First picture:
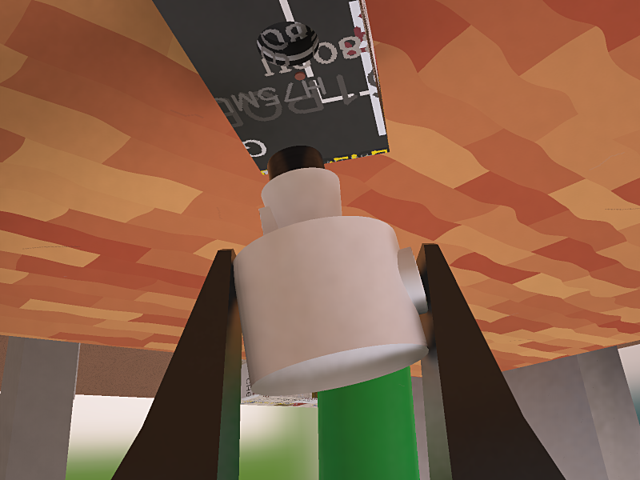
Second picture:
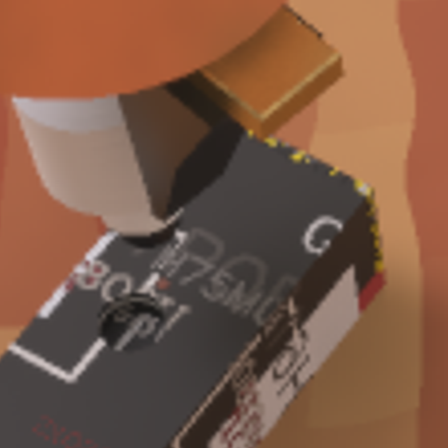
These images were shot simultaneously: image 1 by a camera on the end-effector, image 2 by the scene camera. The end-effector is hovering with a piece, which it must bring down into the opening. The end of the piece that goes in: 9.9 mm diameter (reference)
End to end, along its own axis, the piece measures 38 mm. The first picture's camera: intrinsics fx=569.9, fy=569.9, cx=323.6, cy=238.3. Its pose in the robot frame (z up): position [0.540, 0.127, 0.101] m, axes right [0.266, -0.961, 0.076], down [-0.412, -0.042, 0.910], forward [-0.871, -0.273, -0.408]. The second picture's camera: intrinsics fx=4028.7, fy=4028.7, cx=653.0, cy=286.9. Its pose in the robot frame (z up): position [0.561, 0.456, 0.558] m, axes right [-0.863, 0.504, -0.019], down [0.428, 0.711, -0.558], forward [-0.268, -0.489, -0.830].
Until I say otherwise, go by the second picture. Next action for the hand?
Swing the piece's rear end 4 degrees to the right and 6 degrees toward the viewer, pivoting on its leading end. Move the piece 6 mm to the left and 3 mm toward the viewer. Then slide it straight in.
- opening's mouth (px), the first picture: (288, 44)
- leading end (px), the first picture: (294, 161)
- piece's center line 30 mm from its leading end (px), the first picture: (330, 323)
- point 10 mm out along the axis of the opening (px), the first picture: (291, 89)
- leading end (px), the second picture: (150, 225)
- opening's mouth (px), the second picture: (131, 322)
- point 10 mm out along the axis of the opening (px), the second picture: (123, 286)
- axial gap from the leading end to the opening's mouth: 20 mm
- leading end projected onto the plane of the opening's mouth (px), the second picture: (165, 296)
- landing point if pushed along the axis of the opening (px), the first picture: (288, 71)
